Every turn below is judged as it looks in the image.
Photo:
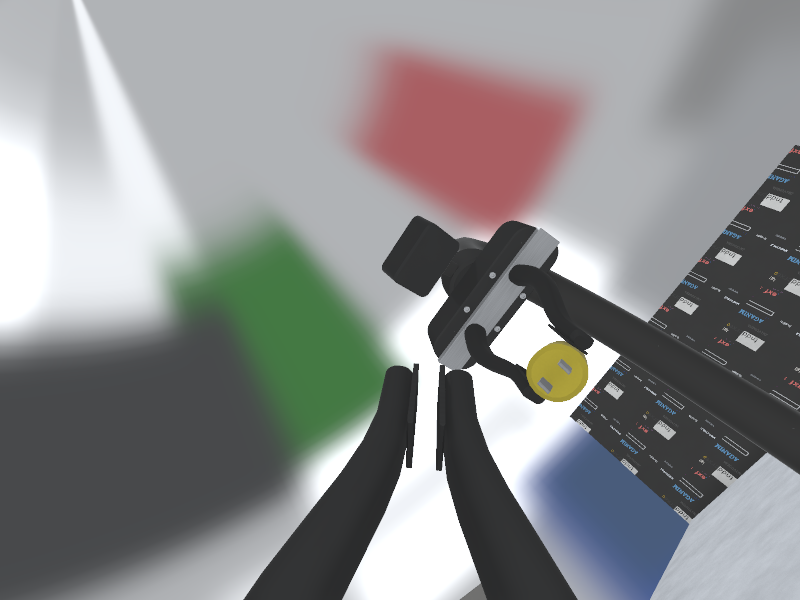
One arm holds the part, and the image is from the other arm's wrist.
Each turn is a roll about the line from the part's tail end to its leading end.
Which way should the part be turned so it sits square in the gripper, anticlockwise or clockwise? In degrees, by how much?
6 deg anticlockwise
